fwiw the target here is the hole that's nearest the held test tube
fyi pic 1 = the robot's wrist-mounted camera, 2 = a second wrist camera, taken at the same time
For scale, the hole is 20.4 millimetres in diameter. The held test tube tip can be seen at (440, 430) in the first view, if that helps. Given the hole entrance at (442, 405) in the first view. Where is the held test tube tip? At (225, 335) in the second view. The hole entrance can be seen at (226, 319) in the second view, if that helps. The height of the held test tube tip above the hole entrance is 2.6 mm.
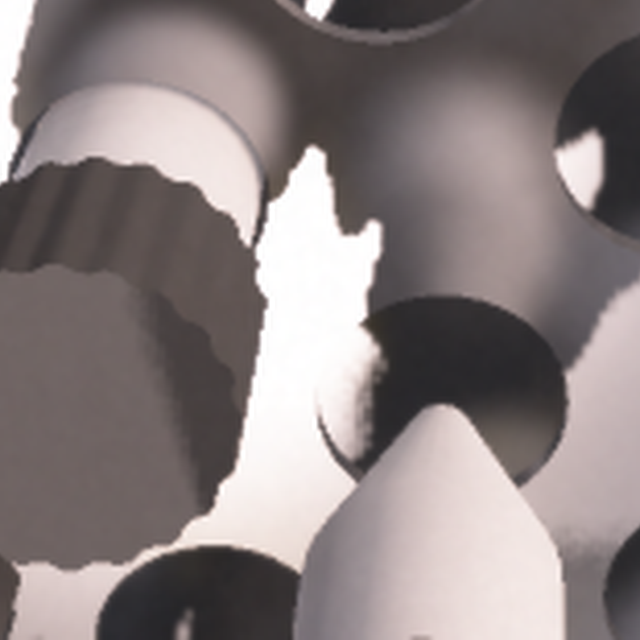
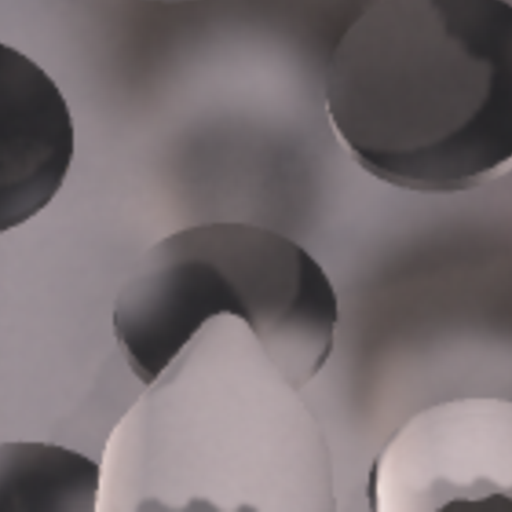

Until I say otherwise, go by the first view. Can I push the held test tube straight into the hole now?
Yes. It's lined up and straight, so slide it straight in.

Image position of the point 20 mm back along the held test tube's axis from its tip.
(429, 620)

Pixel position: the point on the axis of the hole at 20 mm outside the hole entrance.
(432, 588)

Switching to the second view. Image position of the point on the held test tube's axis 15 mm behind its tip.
(218, 458)

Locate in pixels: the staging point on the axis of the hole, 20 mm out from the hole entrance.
(215, 484)

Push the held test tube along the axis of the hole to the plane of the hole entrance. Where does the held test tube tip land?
(226, 316)

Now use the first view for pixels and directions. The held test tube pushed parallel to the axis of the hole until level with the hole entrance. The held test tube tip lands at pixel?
(442, 408)
